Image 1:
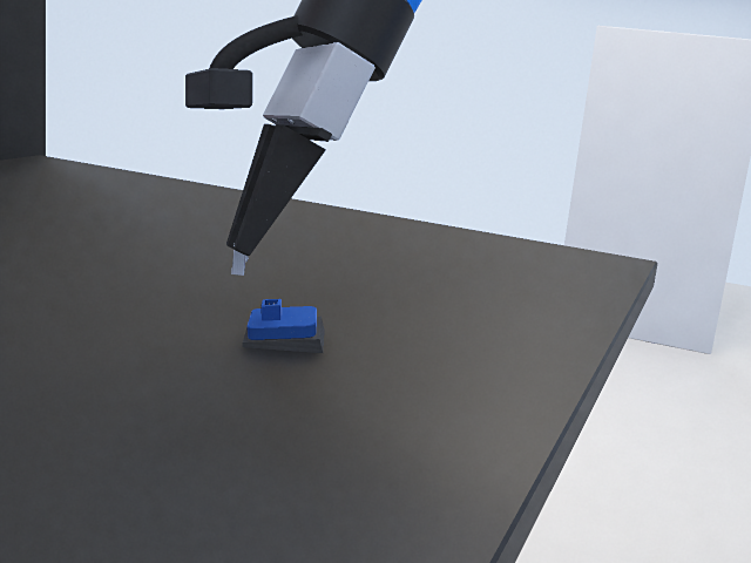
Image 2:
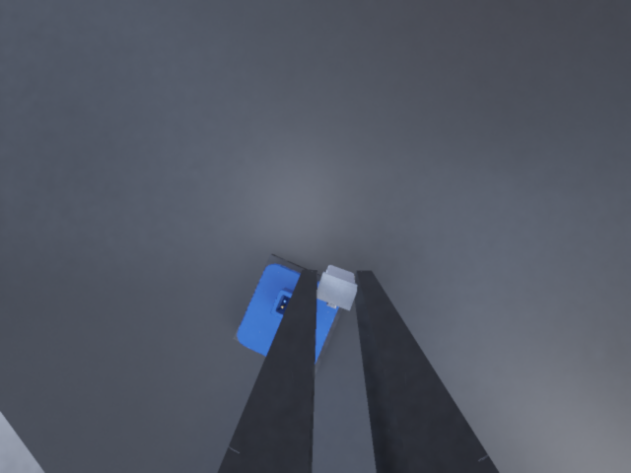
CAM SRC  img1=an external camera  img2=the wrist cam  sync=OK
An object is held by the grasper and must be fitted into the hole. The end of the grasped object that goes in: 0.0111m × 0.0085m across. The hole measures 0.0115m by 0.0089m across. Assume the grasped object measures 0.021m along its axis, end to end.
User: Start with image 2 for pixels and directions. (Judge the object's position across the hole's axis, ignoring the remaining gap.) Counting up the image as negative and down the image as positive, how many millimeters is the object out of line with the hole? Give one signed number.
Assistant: -14.8 mm
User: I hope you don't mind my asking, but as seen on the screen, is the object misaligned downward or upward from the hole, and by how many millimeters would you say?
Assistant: Upward, 14.8 mm
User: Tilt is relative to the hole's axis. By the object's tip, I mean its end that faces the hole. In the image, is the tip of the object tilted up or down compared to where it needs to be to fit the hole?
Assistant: up
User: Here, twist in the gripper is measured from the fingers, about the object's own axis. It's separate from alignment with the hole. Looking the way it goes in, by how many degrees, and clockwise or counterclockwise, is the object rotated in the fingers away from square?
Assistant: It's rotated 18° clockwise away from square.
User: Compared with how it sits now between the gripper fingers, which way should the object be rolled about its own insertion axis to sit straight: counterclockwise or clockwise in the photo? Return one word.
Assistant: counterclockwise
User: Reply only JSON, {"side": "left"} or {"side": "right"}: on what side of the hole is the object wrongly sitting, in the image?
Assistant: {"side": "right"}
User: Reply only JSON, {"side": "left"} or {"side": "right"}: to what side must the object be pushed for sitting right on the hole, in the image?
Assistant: {"side": "left"}
